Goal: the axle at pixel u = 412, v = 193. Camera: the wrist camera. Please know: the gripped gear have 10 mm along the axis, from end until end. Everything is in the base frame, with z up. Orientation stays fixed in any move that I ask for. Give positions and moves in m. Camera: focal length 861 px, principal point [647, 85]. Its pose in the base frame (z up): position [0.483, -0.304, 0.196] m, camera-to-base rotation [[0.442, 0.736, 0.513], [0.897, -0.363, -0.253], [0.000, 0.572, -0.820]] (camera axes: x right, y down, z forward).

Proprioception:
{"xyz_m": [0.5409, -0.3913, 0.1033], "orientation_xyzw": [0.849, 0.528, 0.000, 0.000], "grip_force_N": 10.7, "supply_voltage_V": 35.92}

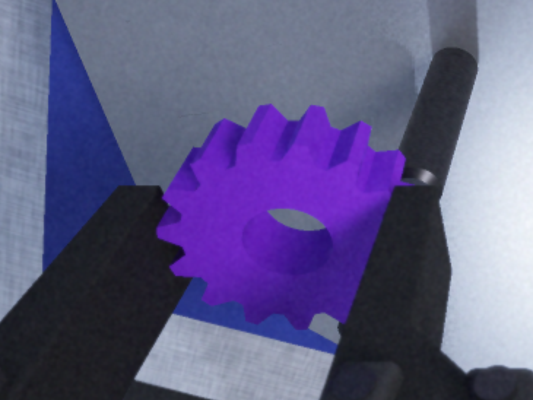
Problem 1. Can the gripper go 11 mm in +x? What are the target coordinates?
[0.5519, -0.3913, 0.1033]
